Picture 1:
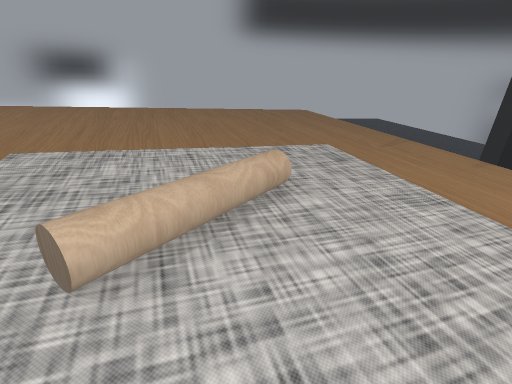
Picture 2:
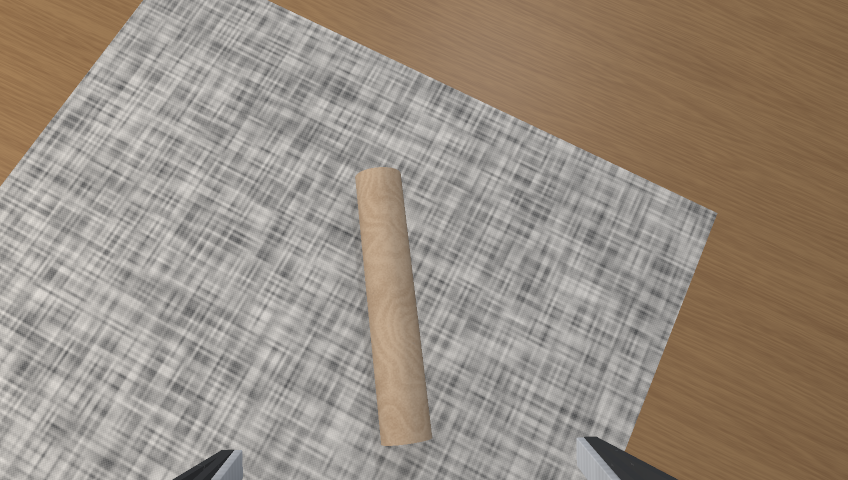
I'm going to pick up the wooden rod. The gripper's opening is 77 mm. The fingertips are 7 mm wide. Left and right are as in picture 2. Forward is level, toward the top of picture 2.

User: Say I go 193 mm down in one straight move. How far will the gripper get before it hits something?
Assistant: All the way
